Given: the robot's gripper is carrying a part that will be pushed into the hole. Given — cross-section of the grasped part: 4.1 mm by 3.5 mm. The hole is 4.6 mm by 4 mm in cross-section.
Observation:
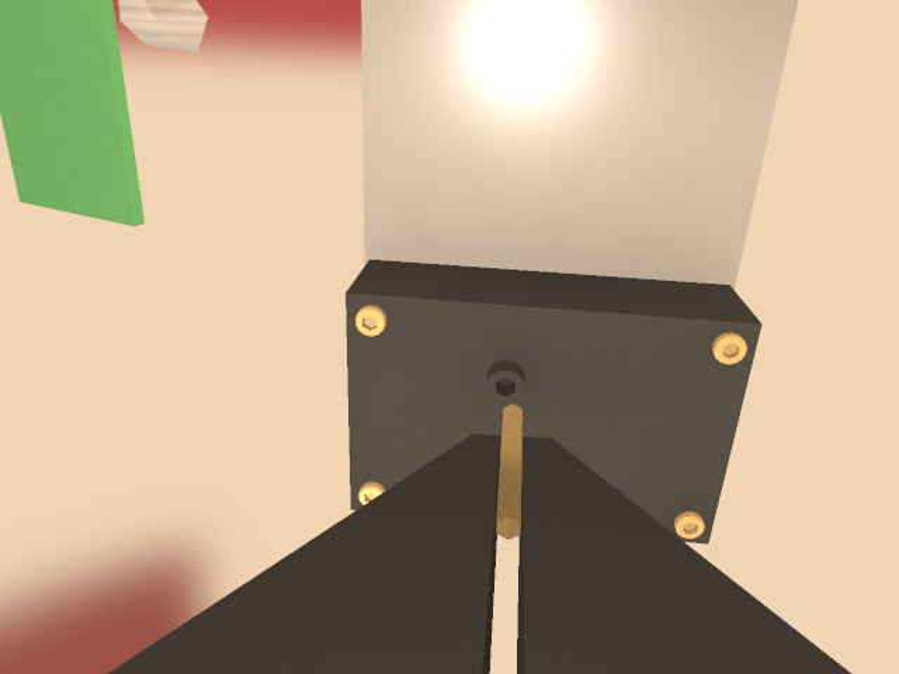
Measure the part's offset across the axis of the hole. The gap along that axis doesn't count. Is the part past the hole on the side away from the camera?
No
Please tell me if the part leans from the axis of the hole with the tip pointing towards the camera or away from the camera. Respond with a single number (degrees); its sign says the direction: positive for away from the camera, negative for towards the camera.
0
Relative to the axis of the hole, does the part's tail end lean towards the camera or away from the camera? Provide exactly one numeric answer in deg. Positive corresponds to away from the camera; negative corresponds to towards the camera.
0
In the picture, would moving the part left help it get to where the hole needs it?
Yes
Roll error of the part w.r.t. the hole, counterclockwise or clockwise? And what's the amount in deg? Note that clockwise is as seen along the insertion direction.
3 degrees counterclockwise
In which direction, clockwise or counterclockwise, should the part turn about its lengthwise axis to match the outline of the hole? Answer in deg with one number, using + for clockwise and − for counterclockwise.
3
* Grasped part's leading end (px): (512, 412)
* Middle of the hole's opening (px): (505, 387)
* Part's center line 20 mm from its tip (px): (510, 475)
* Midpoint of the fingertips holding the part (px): (510, 471)
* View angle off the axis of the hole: 28 degrees
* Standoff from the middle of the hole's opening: 14.2 mm
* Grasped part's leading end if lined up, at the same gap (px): (503, 422)
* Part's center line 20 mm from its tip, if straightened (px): (510, 475)
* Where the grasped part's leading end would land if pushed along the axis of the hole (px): (513, 377)
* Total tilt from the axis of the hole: 0 degrees
